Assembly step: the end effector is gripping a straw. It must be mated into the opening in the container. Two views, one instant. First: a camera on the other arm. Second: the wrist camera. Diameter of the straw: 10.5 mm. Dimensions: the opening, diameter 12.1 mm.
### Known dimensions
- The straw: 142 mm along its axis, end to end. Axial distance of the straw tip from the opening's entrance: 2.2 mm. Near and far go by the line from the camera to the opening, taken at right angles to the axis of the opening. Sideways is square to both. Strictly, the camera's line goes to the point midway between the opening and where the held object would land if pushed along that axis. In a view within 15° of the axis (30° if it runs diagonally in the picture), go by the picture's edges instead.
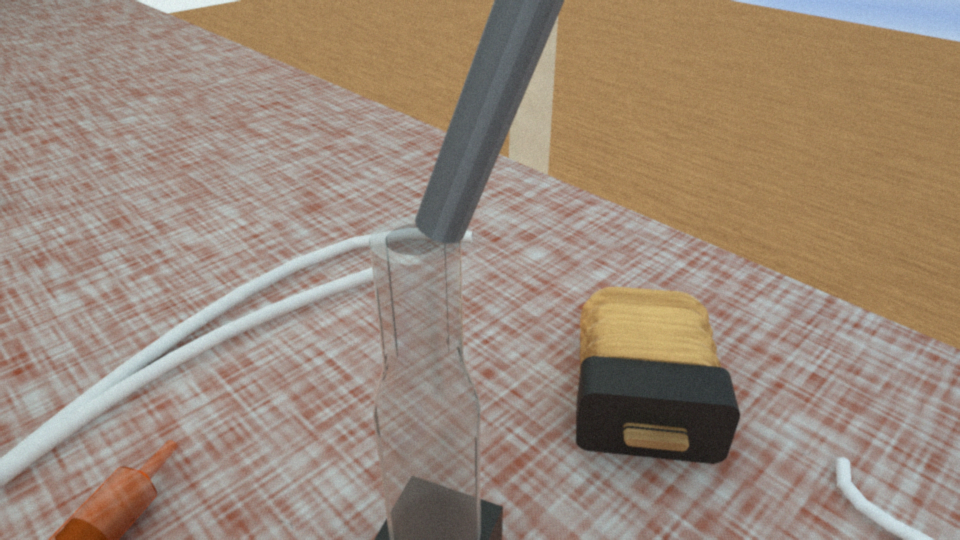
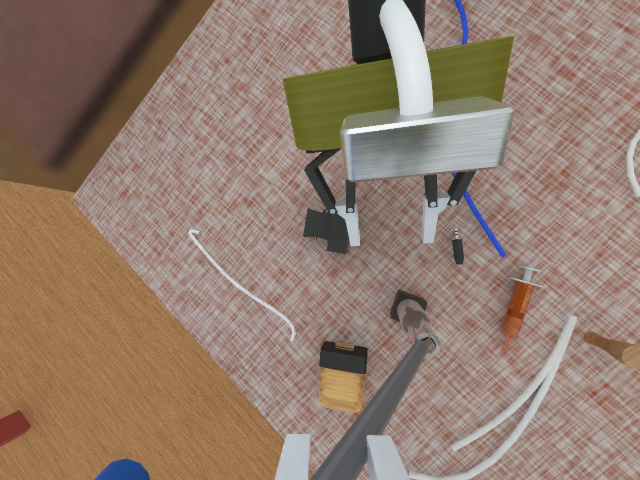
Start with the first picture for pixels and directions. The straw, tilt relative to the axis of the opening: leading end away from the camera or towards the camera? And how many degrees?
away, 5°
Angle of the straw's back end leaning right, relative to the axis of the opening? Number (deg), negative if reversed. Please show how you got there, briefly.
Leading end at (439, 226)
30 mm back along its center line: (492, 93)
If it were straight, that would be at (433, 80)
The difference has a component of 57.5 px right
At about 5.68 px/mm, that's 57.5 / 5.68 = 10.1 mm
Its back end leans asin(10.1 / 30) = 20° that way, so its leading end points left
Final answer: 20
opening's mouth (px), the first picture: (415, 238)
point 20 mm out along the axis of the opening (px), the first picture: (409, 147)
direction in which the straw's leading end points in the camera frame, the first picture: [-0.34, 0.74, 0.58]
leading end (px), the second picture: (420, 347)
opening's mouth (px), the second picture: (427, 345)
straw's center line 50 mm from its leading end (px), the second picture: (403, 374)
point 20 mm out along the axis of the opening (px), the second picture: (433, 356)
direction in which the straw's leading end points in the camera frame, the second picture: [0.52, 0.04, 0.85]
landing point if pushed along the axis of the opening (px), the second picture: (420, 346)
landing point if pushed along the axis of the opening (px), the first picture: (440, 236)
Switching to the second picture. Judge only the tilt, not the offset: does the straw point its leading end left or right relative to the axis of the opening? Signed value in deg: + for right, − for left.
17
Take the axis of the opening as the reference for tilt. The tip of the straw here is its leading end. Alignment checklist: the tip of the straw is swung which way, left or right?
right
